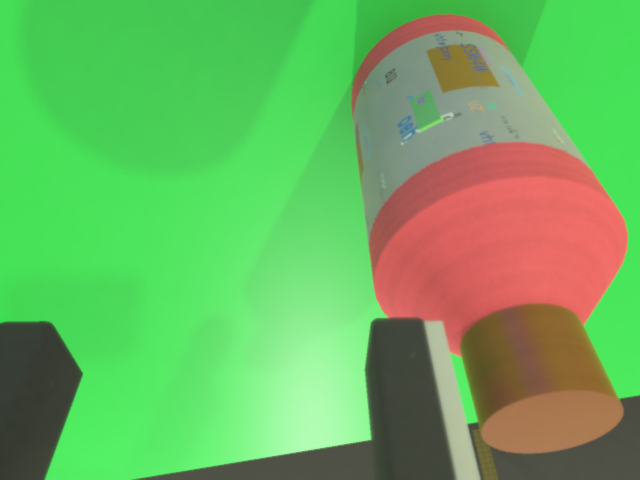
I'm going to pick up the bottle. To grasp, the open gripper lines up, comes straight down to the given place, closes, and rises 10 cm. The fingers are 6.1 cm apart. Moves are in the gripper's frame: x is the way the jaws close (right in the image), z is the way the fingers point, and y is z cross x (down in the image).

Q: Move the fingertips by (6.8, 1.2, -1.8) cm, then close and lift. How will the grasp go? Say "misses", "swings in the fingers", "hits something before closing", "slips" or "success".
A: misses
